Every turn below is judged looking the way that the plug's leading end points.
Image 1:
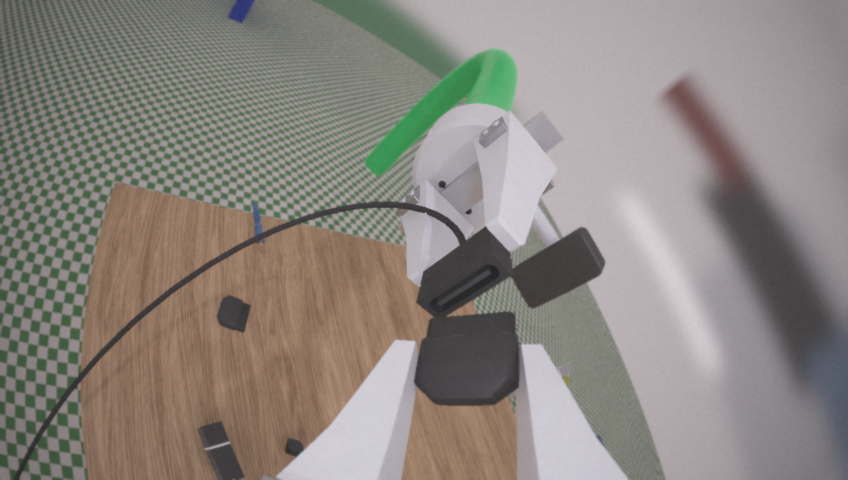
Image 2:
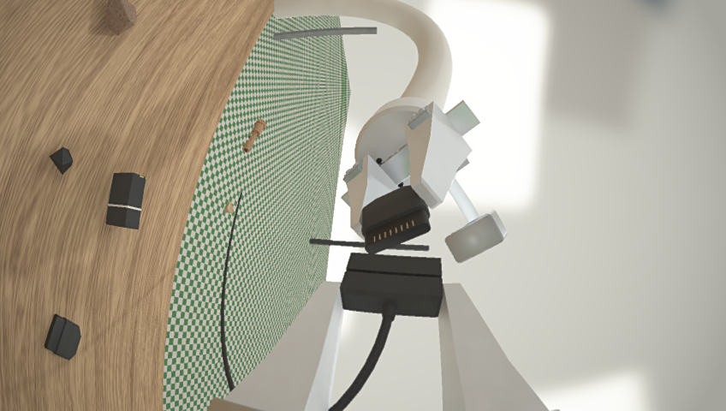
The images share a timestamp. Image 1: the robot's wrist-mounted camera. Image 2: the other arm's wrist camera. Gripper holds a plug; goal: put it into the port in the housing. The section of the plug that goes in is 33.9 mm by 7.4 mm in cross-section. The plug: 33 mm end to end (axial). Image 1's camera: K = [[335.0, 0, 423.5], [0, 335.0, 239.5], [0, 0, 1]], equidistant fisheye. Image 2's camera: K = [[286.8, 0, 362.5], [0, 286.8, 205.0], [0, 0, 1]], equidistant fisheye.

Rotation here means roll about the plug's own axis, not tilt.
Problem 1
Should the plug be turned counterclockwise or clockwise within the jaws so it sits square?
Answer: clockwise
